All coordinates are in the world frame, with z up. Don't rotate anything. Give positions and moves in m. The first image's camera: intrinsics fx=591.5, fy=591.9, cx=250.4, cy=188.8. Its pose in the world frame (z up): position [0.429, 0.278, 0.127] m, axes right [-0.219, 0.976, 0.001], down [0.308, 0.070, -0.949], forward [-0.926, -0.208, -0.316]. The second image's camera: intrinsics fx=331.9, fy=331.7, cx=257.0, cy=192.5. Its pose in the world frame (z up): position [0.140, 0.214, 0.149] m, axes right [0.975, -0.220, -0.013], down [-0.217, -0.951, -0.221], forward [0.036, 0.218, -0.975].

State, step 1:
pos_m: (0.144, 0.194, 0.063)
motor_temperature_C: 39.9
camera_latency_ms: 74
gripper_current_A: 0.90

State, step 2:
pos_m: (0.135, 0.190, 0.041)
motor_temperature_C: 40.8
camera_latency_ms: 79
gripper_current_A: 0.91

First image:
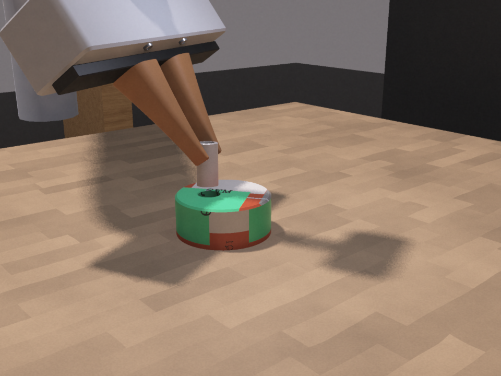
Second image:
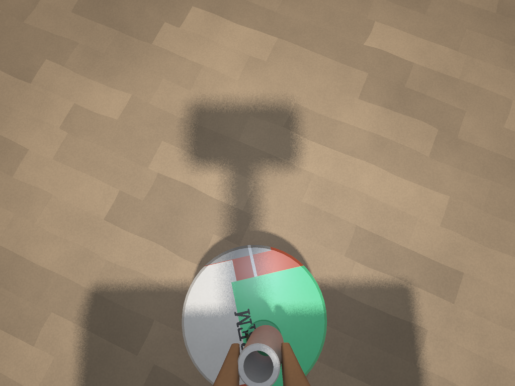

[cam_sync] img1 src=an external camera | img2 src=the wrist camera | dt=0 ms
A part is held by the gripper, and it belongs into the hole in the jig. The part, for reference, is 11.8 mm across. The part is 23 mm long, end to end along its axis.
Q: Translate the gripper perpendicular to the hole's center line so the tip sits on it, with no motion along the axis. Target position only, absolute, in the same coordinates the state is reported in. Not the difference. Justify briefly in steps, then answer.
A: Now at (0.135, 0.190, 0.041)
Move by (-0.001, 0.000, 0.000)
x: 0.135 - 0.001 = 0.134
y: 0.190 + 0.000 = 0.190
z: 0.041 + 0.000 = 0.041
So: (0.134, 0.190, 0.041)
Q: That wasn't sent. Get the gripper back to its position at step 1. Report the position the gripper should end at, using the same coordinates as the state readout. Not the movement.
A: (0.144, 0.194, 0.063)
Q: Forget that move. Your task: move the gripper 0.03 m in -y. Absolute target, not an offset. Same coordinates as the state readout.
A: (0.135, 0.160, 0.041)
